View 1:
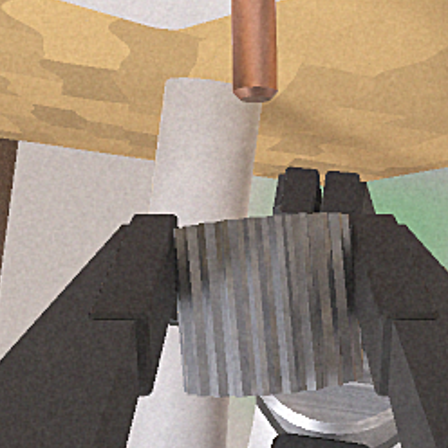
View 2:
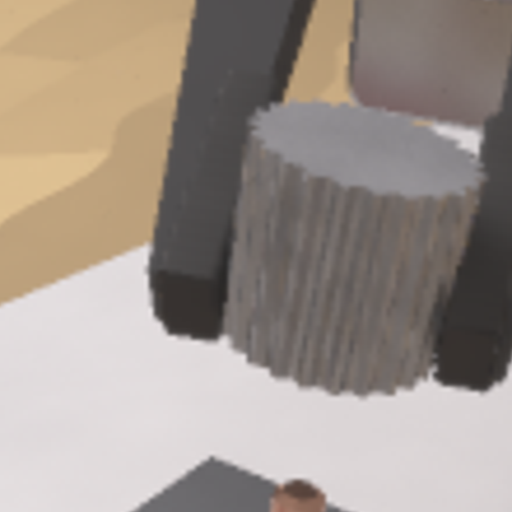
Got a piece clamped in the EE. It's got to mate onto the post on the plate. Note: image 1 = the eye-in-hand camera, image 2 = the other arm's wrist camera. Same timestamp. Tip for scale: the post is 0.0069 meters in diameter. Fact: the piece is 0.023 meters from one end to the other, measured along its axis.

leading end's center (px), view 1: (260,223)
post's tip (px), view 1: (255,99)
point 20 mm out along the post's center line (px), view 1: (257,230)
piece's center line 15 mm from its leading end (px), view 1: (269,325)
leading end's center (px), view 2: (327,339)
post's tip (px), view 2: (300,489)
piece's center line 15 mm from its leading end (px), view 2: (353,220)
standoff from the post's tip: 19 mm
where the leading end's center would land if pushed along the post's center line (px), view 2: (309,475)
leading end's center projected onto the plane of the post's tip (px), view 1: (257,93)

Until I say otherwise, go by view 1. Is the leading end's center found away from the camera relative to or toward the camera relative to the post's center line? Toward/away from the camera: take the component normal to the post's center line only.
toward

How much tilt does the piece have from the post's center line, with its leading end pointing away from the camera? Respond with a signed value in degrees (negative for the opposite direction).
0

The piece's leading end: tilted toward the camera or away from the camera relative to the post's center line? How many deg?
0 degrees

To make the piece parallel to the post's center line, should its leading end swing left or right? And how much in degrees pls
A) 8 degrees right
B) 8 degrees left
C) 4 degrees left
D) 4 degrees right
D

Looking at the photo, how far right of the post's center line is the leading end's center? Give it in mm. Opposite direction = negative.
0

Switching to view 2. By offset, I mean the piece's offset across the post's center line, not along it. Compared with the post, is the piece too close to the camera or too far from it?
Too far

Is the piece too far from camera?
Yes

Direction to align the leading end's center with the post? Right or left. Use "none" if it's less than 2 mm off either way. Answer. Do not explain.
none
